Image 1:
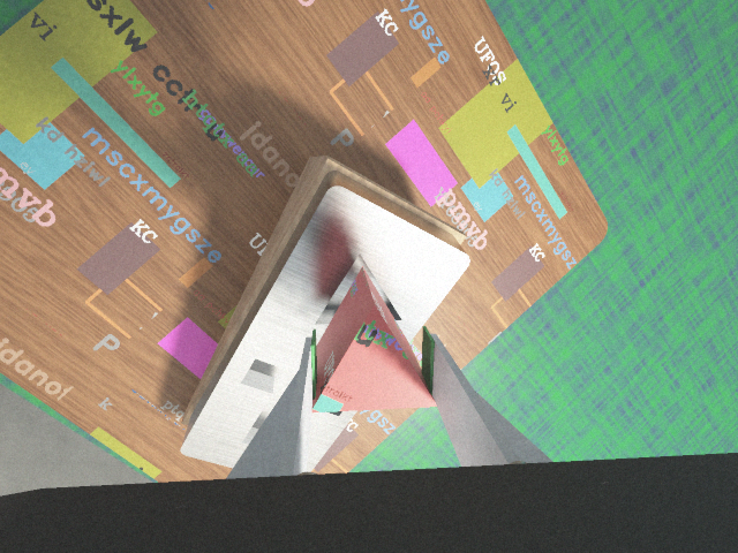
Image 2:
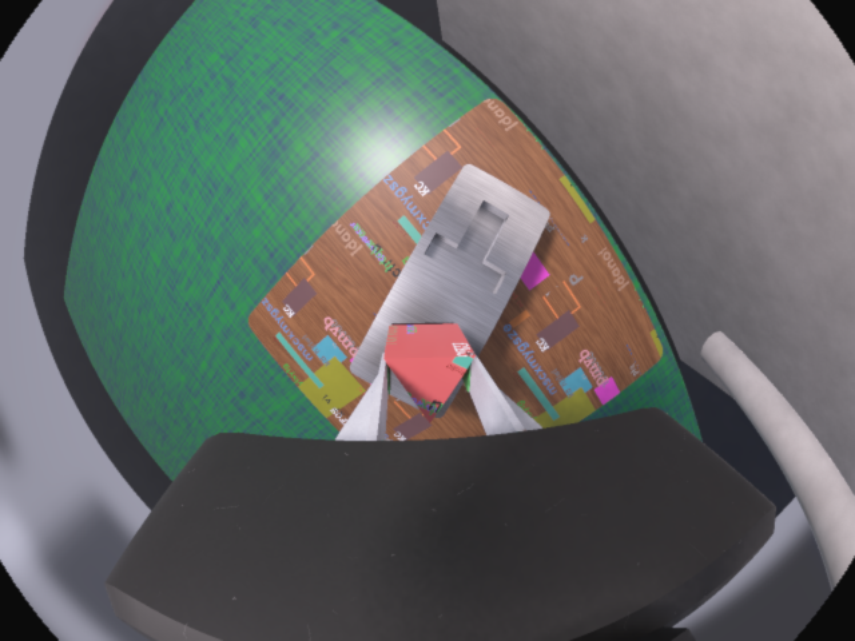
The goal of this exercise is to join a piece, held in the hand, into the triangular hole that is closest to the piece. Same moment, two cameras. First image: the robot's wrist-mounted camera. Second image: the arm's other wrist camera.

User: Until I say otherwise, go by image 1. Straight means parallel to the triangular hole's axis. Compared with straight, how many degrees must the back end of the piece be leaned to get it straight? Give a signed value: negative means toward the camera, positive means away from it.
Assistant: +15°
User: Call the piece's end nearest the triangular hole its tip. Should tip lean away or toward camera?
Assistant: toward
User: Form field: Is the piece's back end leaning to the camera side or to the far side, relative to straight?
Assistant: The back end leans 15° to the camera side.
